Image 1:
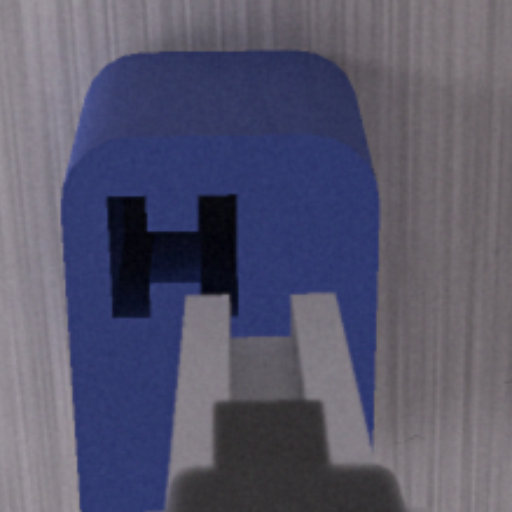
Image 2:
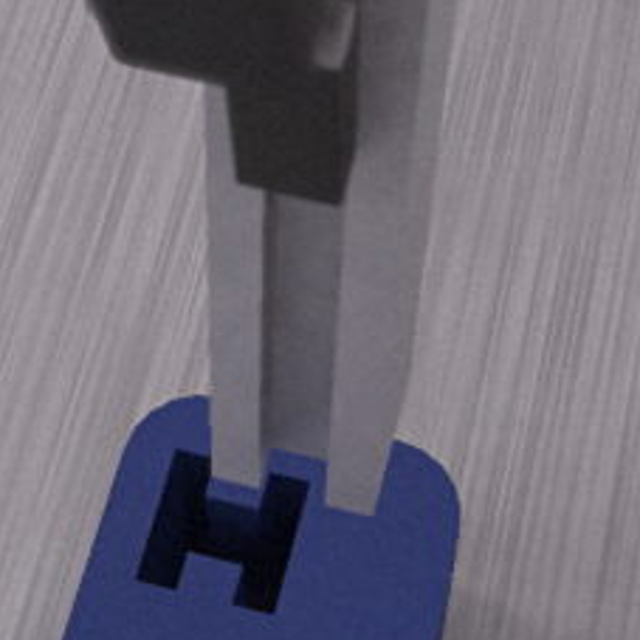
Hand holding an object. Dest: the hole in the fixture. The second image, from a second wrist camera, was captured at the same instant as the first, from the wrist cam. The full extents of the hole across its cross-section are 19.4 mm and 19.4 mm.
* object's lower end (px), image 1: [261, 365]
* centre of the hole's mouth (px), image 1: [173, 257]
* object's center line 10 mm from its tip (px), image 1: [262, 387]
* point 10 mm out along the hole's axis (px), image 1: [171, 281]
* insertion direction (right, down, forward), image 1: [-0.01, -0.50, 0.86]
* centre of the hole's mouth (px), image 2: [223, 530]
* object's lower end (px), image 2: [312, 429]
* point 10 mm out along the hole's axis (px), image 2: [220, 504]
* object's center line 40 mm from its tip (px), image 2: [323, 235]
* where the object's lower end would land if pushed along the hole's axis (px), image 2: [314, 547]
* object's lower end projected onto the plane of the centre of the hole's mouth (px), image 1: [255, 251]
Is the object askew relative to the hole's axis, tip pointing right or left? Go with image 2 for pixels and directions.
left
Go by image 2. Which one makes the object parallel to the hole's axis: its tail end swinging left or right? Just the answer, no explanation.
left
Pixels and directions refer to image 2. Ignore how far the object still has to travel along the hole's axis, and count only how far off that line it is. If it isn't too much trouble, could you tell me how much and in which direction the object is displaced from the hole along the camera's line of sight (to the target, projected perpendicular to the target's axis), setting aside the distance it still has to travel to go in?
3.4 mm toward the camera
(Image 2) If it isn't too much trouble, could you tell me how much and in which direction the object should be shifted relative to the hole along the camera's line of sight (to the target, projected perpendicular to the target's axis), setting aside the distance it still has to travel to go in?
3.4 mm away from the camera
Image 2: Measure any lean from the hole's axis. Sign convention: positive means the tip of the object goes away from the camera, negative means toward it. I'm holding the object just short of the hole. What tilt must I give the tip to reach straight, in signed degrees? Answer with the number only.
7
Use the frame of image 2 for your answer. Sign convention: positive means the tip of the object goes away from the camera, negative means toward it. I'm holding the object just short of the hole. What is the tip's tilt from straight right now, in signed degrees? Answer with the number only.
-7
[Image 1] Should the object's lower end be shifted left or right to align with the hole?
left
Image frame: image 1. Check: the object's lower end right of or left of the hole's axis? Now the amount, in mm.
right, 12.4 mm
